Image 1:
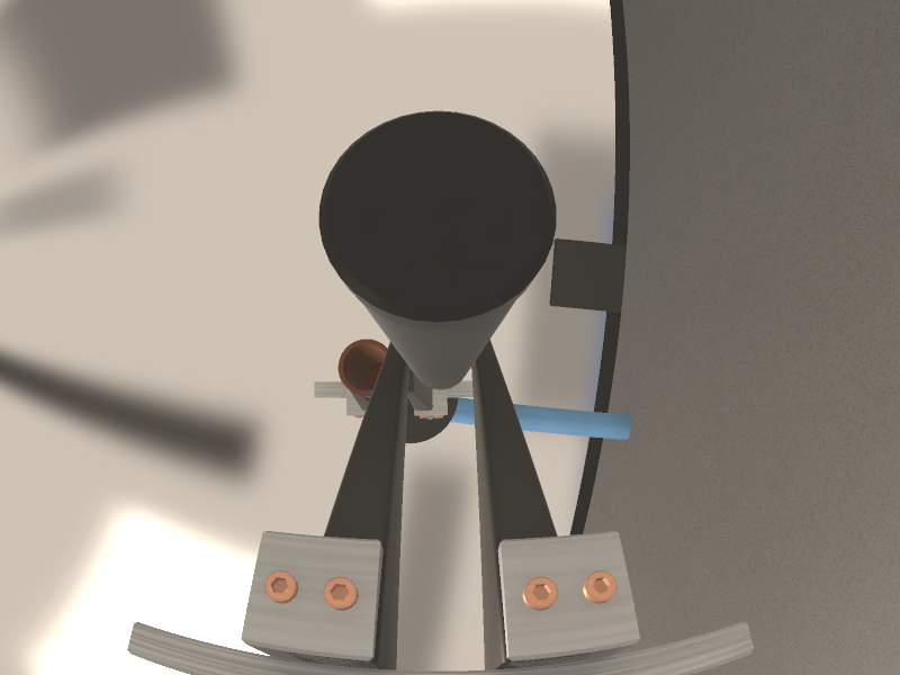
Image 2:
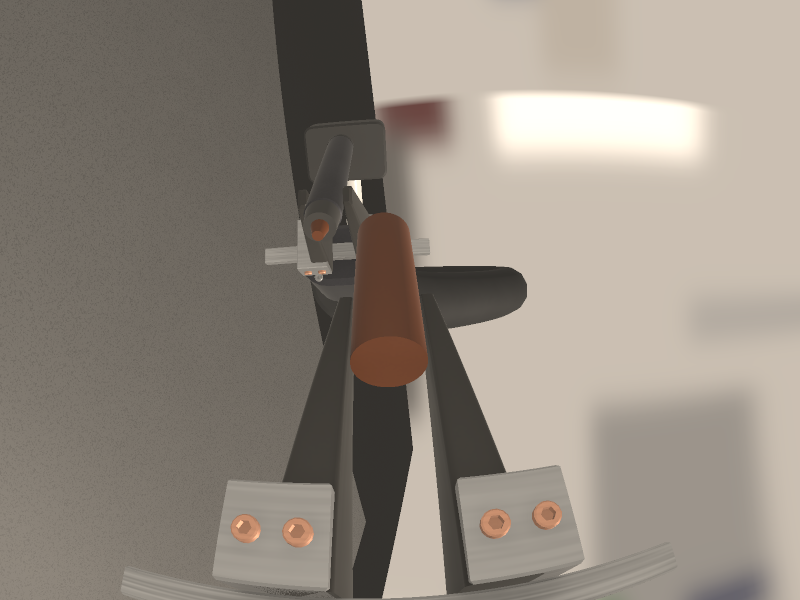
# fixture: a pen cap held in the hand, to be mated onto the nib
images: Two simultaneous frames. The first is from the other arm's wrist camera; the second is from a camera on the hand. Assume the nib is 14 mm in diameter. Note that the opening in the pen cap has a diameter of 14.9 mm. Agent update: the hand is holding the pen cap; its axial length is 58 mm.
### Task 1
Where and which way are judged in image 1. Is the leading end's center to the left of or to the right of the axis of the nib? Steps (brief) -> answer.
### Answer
Leading end at (365, 367), nib at (440, 367)
Gap along the axis ≈ 2.7 mm
Pushed straight on, it lands at (364, 366)
Its miss has a component of 76.7 px to the left
Scale that way ≈ 3.28 px/mm
Offset = 76.7 / 3.28 = 23.4 mm
Final answer: left
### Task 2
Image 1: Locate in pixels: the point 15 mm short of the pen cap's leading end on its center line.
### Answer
(373, 371)
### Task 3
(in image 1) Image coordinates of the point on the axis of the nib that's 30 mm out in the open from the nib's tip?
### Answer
(441, 375)
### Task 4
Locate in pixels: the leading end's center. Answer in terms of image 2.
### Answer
(383, 235)
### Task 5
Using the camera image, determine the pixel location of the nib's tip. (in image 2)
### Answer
(317, 235)
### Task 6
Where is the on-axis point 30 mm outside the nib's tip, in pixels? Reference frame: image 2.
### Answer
(305, 288)
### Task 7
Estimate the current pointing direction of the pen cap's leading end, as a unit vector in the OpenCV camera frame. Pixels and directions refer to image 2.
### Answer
[-0.04, -0.65, 0.76]
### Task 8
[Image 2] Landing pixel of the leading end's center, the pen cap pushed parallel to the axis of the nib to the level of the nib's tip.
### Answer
(383, 231)
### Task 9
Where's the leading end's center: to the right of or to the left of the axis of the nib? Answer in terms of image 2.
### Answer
right
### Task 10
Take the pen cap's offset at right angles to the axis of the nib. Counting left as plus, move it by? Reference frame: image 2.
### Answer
23.0 mm
